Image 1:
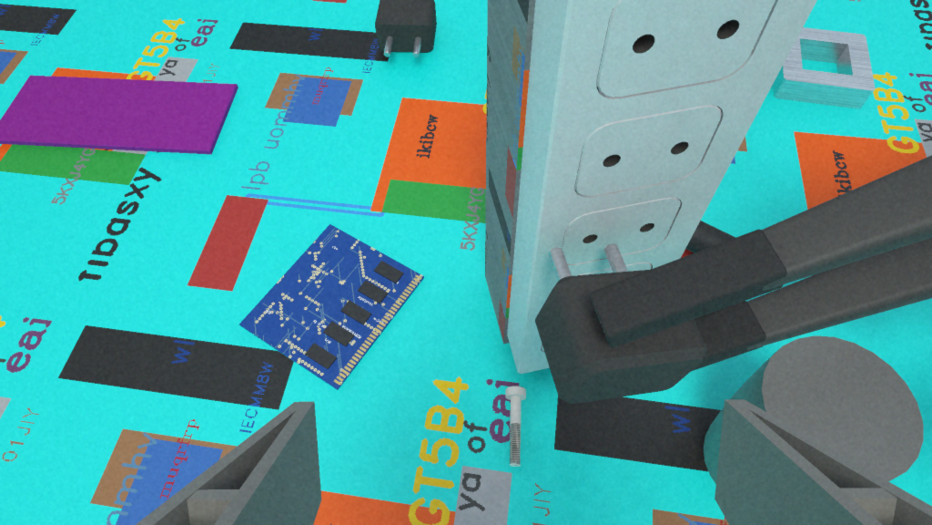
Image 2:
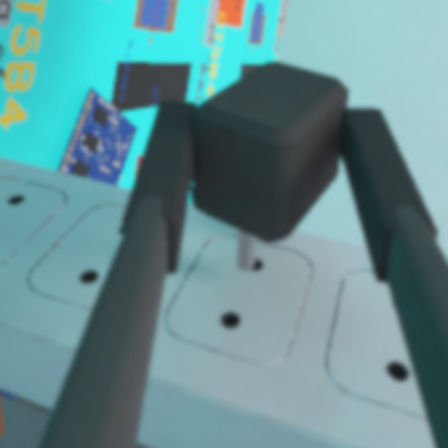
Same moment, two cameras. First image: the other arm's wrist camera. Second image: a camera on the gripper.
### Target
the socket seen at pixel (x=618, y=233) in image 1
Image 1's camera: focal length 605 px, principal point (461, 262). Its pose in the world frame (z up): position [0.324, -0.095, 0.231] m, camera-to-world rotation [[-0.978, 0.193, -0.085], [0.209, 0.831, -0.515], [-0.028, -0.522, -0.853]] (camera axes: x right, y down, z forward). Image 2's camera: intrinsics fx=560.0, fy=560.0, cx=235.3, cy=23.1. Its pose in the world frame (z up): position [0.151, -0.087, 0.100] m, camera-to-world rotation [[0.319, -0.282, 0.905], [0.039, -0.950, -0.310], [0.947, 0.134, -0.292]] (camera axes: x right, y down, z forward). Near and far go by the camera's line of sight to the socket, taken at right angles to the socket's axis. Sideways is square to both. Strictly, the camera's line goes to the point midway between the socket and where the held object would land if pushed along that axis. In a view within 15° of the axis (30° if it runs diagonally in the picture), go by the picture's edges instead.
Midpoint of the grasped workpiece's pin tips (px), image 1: (582, 248)
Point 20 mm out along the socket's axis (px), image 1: (641, 286)
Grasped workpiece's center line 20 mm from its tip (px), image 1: (604, 303)
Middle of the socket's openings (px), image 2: (243, 290)
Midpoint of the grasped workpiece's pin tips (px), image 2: (263, 244)
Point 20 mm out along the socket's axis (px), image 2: (246, 221)
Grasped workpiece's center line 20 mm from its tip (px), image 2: (269, 179)
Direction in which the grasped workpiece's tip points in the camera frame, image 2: [-0.06, 0.95, 0.32]
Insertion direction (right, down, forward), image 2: [-0.04, 0.95, 0.31]
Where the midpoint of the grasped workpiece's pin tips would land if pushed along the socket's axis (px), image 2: (262, 256)
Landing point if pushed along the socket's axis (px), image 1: (579, 239)
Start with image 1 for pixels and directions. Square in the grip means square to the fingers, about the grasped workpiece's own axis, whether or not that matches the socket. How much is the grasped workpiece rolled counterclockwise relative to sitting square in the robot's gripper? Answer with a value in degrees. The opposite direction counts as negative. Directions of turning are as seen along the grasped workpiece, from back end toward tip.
-30
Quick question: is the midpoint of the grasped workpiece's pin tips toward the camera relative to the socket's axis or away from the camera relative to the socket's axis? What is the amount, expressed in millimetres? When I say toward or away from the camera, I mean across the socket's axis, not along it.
5.8 mm toward
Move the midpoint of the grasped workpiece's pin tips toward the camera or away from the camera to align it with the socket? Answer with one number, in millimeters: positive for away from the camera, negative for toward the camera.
5.8
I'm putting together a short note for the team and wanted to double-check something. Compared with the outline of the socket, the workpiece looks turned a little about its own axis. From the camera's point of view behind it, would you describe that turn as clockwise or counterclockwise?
Clockwise
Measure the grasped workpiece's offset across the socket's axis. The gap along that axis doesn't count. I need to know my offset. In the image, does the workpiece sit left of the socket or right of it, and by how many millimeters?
Left of it, 12.0 mm
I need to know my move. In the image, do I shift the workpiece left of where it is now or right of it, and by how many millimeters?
Right of it, 12.0 mm
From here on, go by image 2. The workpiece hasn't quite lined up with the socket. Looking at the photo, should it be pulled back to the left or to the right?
It should be pulled back to the left.
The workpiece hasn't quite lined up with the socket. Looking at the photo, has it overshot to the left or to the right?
It has overshot to the right.
